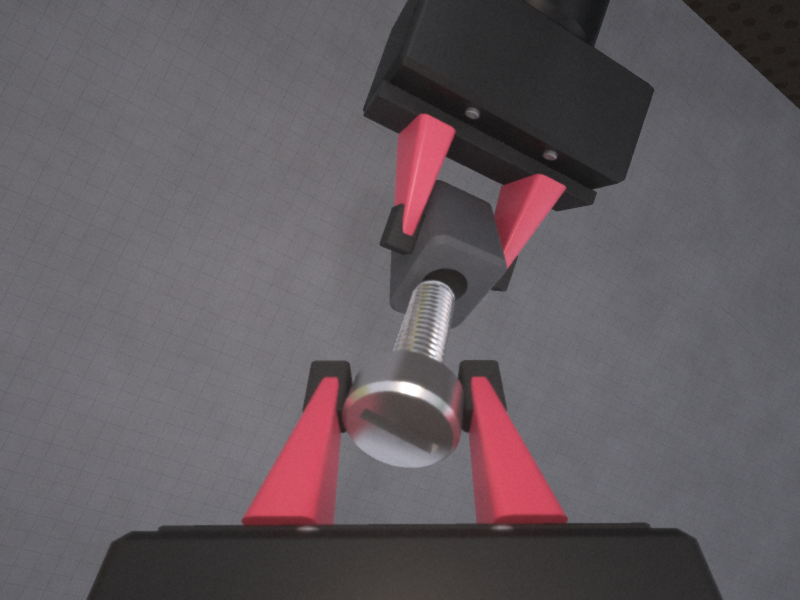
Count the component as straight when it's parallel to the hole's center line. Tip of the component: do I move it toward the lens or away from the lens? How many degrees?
Toward the lens, 12°

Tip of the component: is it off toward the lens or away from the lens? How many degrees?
Away from the lens, 12°

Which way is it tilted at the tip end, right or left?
right

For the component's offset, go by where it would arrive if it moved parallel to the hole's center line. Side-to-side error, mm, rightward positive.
-4.0 mm
